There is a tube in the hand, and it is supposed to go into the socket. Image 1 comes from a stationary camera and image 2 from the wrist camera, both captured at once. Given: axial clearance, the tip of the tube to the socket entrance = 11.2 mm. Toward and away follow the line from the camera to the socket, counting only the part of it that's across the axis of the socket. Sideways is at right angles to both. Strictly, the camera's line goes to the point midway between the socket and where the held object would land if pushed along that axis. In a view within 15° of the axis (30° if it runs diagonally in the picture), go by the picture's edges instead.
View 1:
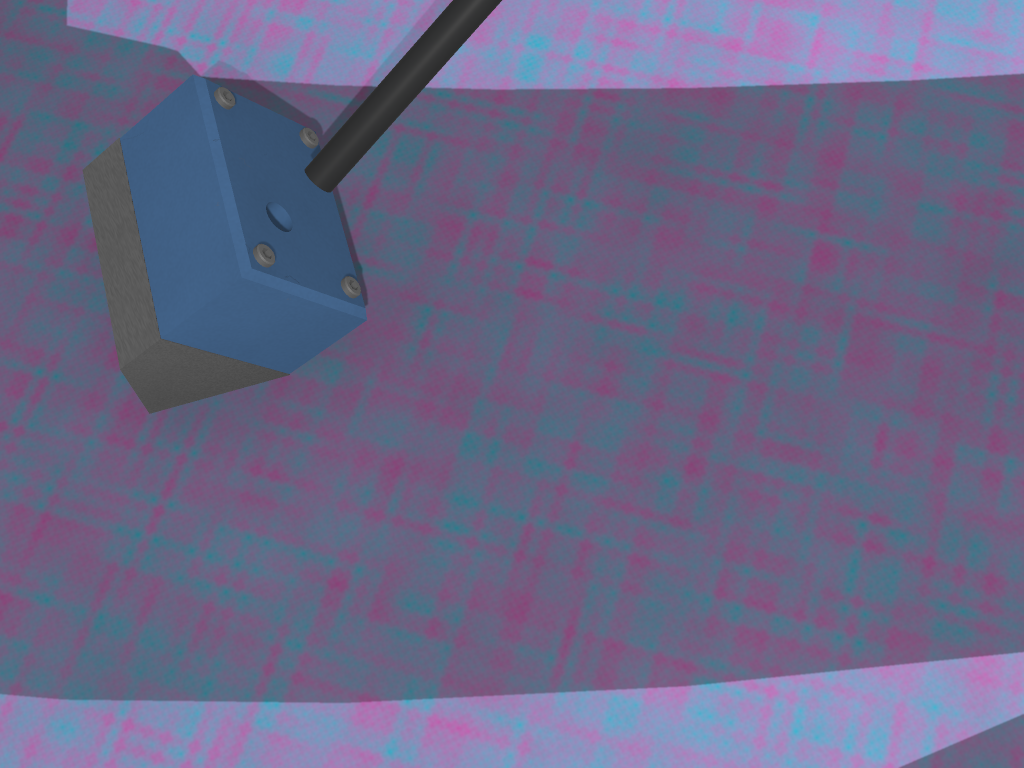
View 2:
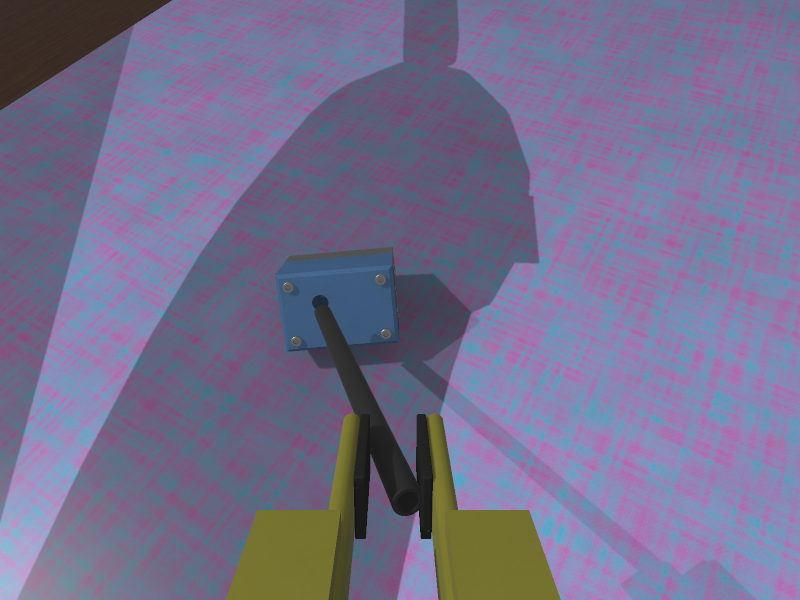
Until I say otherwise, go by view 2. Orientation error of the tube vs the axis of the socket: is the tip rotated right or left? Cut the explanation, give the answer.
left

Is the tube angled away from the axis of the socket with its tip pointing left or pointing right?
left

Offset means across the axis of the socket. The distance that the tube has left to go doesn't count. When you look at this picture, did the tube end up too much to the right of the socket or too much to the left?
right
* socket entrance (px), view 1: (279, 217)
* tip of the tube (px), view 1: (318, 180)
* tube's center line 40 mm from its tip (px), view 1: (448, 33)
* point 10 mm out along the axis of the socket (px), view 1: (313, 191)
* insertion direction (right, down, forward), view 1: [-0.76, 0.47, 0.45]
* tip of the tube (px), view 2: (322, 312)
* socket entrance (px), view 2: (320, 302)
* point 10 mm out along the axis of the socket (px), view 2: (317, 310)
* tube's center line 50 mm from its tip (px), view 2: (343, 357)
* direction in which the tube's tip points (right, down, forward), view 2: [-0.25, -0.29, 0.92]
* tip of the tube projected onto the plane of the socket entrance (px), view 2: (325, 304)
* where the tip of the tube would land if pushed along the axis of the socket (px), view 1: (280, 209)
